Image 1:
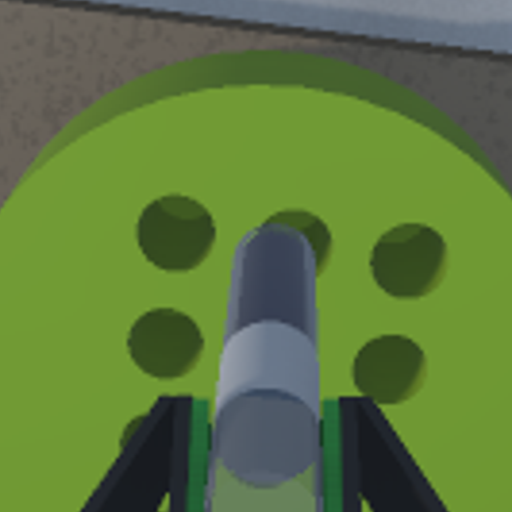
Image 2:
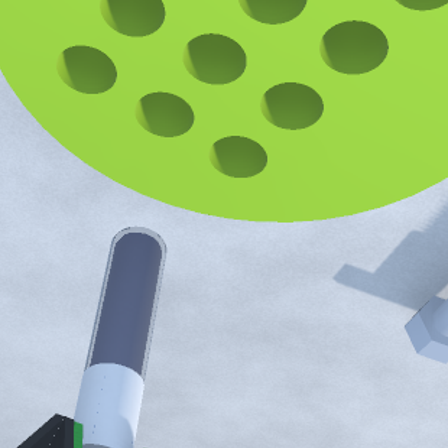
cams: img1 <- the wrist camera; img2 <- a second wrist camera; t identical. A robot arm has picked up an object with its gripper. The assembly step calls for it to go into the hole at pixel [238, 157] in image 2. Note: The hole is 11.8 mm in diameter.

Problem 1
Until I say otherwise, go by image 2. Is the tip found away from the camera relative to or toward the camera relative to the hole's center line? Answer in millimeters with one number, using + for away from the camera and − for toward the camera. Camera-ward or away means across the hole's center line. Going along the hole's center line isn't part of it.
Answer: 0
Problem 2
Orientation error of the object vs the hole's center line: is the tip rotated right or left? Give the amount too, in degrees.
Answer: Left, 2.0 degrees
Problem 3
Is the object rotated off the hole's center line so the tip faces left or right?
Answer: Left
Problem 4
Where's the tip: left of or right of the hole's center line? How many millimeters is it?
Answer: Left, 15 mm
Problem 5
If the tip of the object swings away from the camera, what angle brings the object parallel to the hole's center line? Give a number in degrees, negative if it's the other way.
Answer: -2.8
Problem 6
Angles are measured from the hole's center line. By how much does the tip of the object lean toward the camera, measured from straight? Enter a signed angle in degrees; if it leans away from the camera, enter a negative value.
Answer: -2.8°
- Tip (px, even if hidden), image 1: [274, 260]
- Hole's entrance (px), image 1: [176, 234]
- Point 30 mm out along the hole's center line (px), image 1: [161, 302]
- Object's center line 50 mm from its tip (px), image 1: [266, 450]
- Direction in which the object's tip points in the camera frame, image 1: [0.04, -0.52, 0.85]
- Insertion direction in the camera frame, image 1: [0.02, -0.47, 0.88]
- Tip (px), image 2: [139, 243]
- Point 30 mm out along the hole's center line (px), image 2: [216, 274]
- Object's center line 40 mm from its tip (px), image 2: [105, 423]
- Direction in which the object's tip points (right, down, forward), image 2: [0.16, -0.81, 0.57]
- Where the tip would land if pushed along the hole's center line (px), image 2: [163, 141]
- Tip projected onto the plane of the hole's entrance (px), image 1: [273, 204]
